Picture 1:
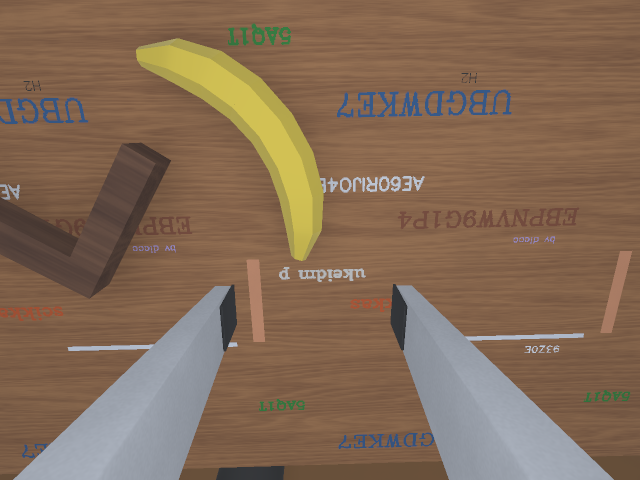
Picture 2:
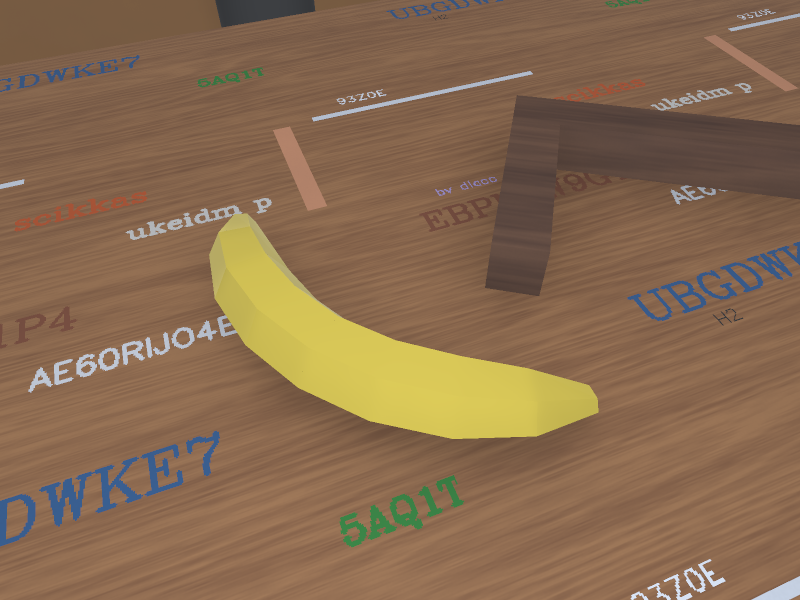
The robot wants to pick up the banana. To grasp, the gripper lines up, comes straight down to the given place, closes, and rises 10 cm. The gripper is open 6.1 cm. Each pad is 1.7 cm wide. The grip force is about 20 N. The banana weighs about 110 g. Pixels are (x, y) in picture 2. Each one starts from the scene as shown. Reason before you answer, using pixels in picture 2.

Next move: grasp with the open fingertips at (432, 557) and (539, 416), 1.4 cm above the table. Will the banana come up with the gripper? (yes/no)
Way in: a finger hits the banana at (522, 388).
Answer: no

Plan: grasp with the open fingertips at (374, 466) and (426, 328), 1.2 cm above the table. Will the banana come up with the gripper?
Way in: clear.
The fingers overlap it by 1.7 cm from their tips.
Width at the pads: 3.3 cm
Once gripped, the pads press on it head-on.
Weight: about 110 g
Center of mass: (345, 339), 2.9 cm horizontally from the middle of where it's gripped
The pads can hold that.
Answer: Yes

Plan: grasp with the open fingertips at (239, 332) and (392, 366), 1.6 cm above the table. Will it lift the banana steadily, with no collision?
Way in: a finger hits the banana at (395, 341).
Answer: No.
